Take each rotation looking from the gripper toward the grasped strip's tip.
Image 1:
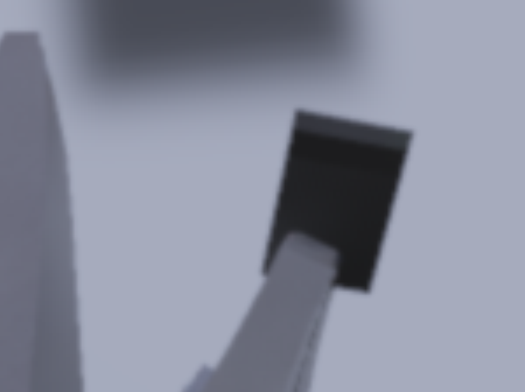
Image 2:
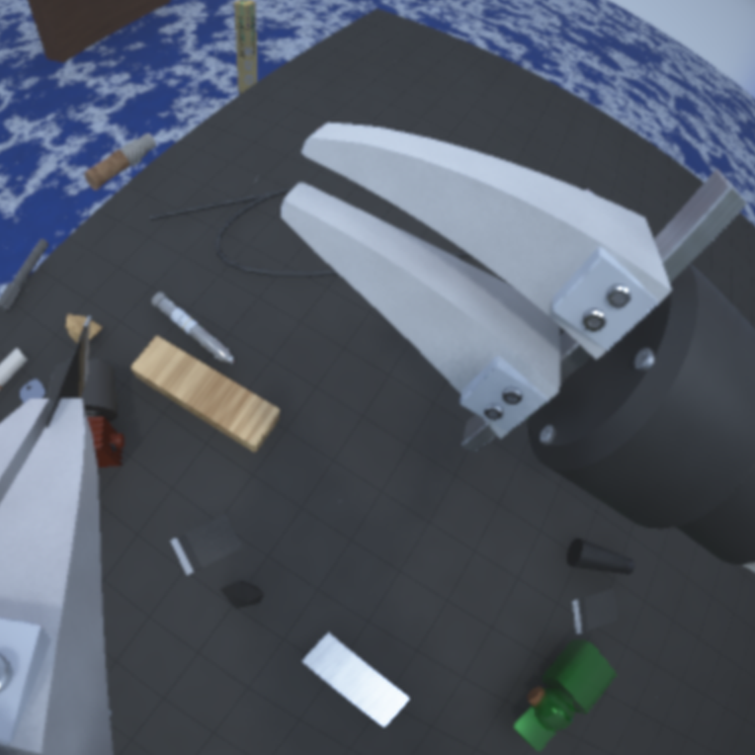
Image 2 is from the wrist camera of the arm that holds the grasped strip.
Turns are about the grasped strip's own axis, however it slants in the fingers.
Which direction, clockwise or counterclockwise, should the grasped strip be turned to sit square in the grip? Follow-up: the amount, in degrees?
Counterclockwise, 17 deg
